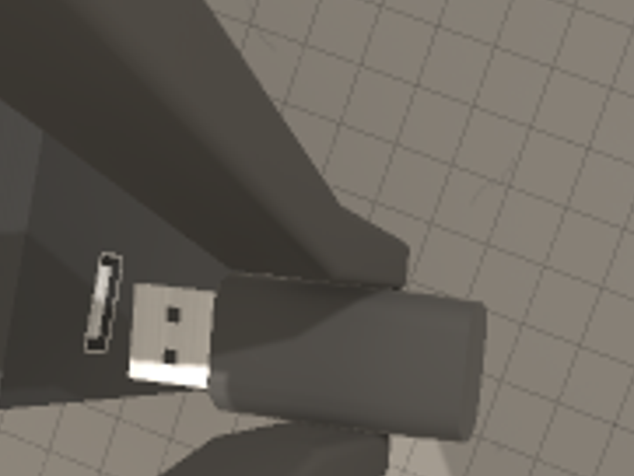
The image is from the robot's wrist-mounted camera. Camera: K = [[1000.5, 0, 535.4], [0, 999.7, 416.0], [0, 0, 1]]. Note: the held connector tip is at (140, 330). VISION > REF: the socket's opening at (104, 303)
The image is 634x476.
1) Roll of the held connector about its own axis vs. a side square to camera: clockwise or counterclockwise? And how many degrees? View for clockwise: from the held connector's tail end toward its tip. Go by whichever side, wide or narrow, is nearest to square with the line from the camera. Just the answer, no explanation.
Counterclockwise, 4°
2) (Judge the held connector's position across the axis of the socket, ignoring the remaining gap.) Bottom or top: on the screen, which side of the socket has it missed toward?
bottom
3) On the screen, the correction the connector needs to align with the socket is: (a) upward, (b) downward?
(a) upward
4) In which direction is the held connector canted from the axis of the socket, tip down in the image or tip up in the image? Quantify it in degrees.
Down, 5°
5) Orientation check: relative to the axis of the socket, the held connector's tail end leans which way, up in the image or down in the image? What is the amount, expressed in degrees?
Up, 5°
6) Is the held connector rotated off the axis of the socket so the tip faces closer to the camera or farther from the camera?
Farther
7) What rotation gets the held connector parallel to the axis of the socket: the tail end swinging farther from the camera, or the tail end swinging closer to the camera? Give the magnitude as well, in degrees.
Farther, 5°
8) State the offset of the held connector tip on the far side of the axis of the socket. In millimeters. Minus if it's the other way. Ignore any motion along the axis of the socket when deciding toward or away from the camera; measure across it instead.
-2.2
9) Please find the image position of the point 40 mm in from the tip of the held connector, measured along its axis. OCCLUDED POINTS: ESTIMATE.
(441, 368)
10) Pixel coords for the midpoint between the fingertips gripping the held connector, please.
(348, 355)
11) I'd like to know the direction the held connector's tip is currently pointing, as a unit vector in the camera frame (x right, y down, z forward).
[-0.98, -0.13, 0.18]
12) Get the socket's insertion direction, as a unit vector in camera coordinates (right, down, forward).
[-0.97, -0.23, 0.09]
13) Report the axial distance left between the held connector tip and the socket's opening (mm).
6.8 mm
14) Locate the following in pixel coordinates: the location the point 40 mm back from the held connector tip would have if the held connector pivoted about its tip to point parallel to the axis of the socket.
(441, 401)
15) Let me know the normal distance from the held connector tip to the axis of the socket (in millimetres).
3.2 mm
